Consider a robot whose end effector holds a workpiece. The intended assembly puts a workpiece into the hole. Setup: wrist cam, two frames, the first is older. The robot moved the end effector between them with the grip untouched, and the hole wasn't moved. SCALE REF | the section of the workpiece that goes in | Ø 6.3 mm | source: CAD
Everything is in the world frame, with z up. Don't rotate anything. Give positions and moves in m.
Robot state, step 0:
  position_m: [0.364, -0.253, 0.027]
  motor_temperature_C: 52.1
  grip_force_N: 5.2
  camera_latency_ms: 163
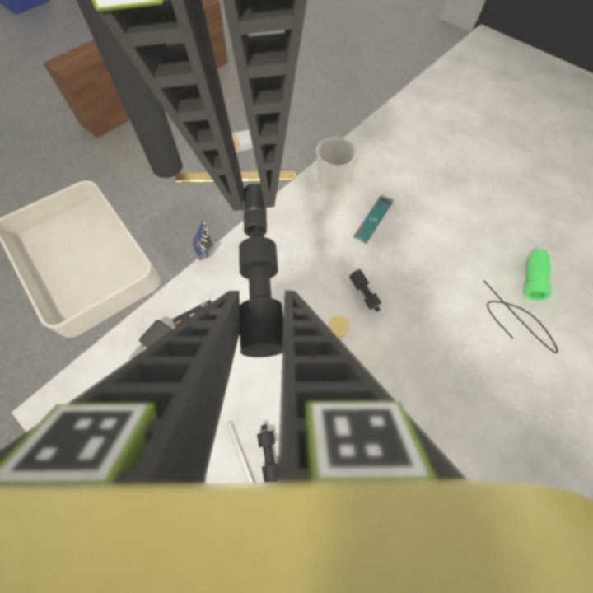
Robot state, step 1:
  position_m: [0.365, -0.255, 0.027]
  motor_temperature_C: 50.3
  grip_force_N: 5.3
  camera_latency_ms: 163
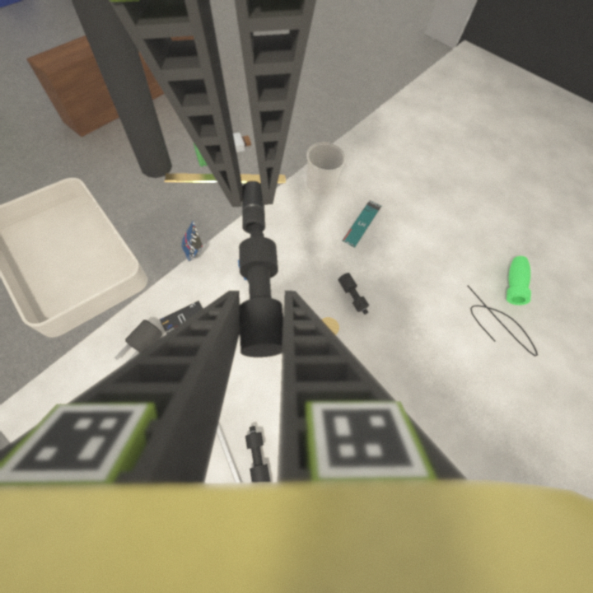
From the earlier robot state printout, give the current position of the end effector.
[0.365, -0.255, 0.027]
